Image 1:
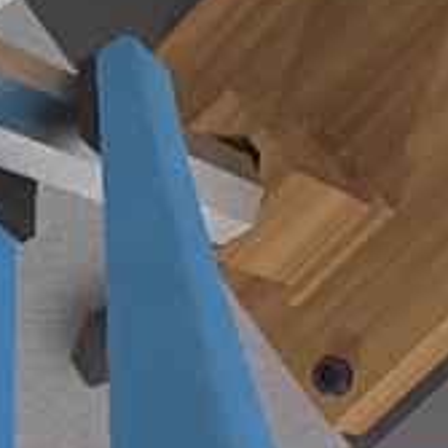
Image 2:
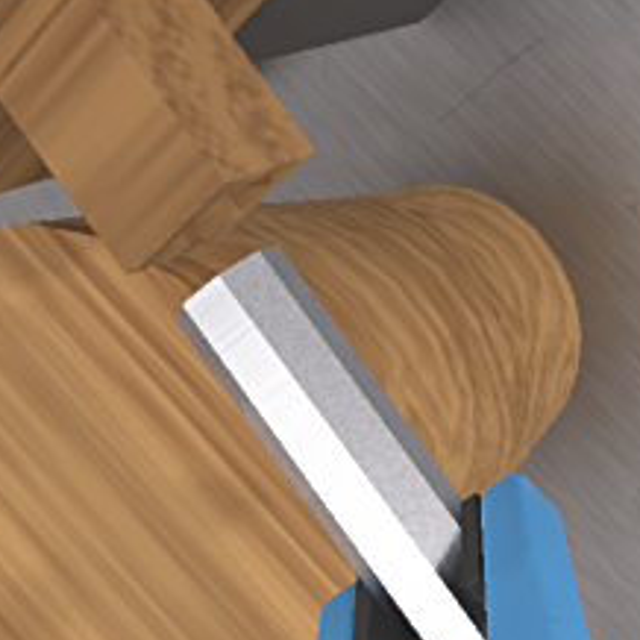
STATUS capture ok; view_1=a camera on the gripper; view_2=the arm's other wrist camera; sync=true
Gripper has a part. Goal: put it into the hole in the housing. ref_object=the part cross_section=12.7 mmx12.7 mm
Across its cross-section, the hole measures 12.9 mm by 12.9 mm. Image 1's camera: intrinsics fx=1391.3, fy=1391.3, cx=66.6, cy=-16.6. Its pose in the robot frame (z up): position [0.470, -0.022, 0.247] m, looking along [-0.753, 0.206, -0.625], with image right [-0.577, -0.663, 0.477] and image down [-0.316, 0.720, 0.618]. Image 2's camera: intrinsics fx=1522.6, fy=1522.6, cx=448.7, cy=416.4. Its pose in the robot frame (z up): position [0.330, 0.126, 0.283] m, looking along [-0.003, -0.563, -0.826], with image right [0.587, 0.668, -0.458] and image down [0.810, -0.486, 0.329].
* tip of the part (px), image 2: (226, 282)

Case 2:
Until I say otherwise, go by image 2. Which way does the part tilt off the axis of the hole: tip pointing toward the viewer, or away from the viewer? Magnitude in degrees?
0°

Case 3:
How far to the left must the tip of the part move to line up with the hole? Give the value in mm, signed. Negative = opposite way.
-4.2

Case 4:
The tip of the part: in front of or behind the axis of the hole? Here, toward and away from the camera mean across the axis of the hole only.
in front
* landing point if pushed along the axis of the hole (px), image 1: (245, 205)
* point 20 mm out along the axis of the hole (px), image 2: (328, 358)
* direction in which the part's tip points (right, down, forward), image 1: [0.58, 0.32, 0.75]
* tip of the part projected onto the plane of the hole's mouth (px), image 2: (185, 227)
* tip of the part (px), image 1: (220, 195)
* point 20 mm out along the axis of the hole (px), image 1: (145, 139)
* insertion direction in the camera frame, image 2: [-0.59, -0.81, 0.00]
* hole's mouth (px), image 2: (223, 213)
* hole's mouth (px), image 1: (219, 171)
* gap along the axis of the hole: 7.4 mm
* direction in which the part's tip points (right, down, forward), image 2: [-0.59, -0.81, 0.00]
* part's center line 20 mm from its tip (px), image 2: (335, 433)
